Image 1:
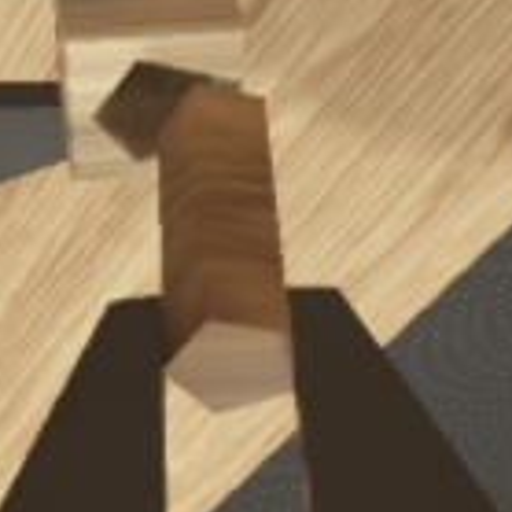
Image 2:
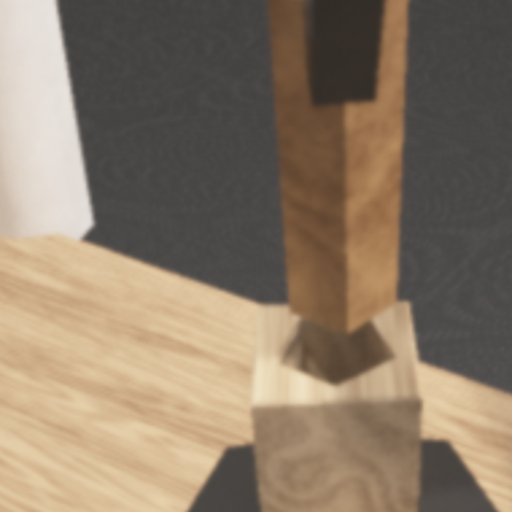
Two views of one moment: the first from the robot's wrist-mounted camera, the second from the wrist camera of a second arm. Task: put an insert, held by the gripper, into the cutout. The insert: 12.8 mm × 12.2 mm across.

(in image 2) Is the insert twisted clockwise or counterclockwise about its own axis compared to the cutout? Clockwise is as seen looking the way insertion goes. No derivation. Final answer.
Counterclockwise
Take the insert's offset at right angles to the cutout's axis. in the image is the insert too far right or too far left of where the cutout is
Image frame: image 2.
too far right
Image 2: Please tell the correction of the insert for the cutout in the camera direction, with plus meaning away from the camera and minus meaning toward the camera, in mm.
-6.6 mm
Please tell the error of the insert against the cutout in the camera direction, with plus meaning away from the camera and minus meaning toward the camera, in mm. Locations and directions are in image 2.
+6.6 mm
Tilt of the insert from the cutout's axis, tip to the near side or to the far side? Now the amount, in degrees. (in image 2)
7° to the far side
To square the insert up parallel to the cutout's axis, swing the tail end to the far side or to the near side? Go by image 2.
Far side
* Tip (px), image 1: (217, 129)
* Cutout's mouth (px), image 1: (156, 111)
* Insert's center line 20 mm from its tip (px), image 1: (225, 246)
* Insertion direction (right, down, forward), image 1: [-0.15, -0.72, 0.68]
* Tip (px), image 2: (340, 297)
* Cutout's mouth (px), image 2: (334, 347)
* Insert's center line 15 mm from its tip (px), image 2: (339, 188)
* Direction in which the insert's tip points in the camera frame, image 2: [0.03, 0.66, 0.75]
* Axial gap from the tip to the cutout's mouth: 2.8 mm
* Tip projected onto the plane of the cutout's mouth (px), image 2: (341, 316)
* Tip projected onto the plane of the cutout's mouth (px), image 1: (213, 114)
